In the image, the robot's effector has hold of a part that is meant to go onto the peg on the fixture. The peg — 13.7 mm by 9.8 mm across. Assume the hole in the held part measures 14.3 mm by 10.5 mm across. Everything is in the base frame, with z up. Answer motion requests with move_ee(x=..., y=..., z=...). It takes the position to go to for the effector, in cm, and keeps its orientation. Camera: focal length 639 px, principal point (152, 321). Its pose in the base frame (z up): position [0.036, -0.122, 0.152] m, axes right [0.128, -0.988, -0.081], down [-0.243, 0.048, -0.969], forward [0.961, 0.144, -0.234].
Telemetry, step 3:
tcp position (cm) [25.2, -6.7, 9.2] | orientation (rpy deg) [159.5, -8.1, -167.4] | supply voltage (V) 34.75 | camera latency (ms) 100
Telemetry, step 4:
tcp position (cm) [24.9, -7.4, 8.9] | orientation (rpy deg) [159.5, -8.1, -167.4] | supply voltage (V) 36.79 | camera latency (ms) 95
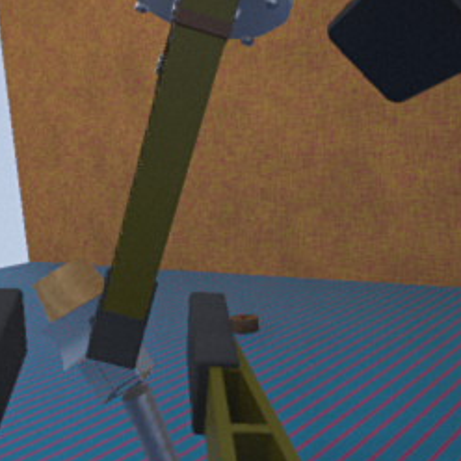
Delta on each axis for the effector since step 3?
[-0.3, -0.7, -0.3]

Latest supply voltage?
36.79 V

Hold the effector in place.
move_ee(x=24.9, y=-7.4, z=8.9)
